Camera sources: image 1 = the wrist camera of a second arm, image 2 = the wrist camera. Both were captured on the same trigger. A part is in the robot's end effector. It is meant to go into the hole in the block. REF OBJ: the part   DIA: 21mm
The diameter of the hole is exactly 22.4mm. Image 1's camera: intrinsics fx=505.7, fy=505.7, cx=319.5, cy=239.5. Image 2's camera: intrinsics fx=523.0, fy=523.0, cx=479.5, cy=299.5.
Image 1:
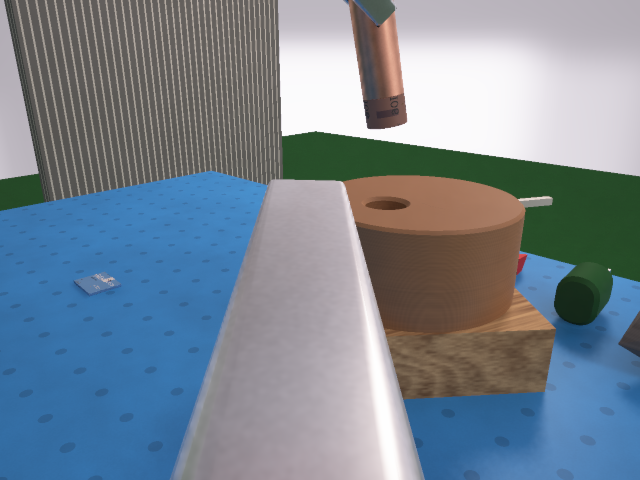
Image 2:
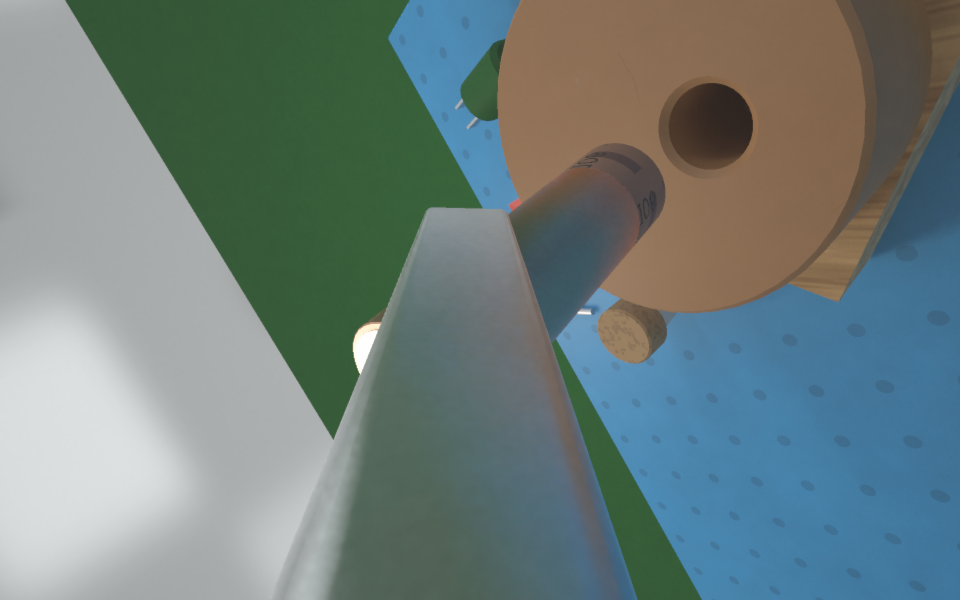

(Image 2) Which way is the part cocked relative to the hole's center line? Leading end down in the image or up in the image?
up
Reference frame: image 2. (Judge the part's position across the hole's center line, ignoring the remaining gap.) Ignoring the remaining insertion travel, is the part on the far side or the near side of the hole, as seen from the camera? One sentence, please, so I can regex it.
It is on the far side.
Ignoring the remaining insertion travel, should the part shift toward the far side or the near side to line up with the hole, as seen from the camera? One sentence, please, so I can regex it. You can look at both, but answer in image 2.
It should shift toward the near side.
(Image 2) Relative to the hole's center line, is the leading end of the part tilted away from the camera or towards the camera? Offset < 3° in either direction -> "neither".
away
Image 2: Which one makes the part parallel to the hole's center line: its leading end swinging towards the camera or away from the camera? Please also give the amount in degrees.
towards, 8°
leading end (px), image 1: (387, 125)
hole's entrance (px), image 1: (385, 202)
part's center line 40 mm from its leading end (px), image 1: (376, 43)
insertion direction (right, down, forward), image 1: [0.00, 0.94, 0.35]
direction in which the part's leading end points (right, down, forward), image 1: [0.18, 0.92, 0.36]
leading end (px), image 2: (618, 189)
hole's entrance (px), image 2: (704, 130)
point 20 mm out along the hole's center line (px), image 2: (665, 152)
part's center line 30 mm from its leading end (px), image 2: (552, 252)
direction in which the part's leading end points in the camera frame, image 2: [0.57, -0.52, 0.64]
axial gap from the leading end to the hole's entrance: 41.1 mm
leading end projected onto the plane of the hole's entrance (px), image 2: (705, 137)
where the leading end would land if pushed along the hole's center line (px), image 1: (384, 202)
